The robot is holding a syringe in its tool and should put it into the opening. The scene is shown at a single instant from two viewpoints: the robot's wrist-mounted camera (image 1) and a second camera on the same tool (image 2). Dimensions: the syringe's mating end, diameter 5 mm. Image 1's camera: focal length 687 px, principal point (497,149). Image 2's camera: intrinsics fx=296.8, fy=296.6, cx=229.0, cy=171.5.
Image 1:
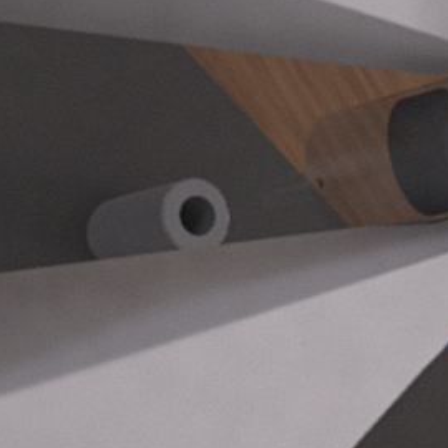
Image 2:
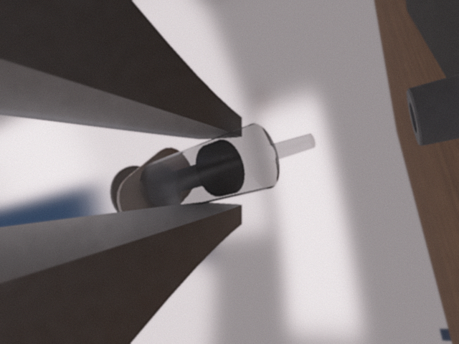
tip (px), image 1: (268,196)
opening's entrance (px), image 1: (197,215)
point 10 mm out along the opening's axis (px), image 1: (233,207)
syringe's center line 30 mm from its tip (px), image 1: (425,155)
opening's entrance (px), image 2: (413,117)
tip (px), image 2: (312,140)
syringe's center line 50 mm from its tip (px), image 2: (184,179)
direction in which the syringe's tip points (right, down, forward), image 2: [0.78, -0.23, -0.58]
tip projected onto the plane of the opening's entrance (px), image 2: (414,115)
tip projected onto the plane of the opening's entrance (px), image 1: (178,217)

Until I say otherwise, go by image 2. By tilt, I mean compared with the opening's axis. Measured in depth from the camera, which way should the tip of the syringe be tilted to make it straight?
Away from the camera

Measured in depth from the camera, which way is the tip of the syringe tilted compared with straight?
Toward the camera

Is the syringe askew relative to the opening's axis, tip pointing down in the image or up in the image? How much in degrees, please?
up, 3°

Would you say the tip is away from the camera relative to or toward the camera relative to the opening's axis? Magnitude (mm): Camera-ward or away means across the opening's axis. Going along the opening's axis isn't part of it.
toward, 4 mm

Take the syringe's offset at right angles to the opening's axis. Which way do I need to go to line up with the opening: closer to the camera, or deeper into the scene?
Deeper into the scene.

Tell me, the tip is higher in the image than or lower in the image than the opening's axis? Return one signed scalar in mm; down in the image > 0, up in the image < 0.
0
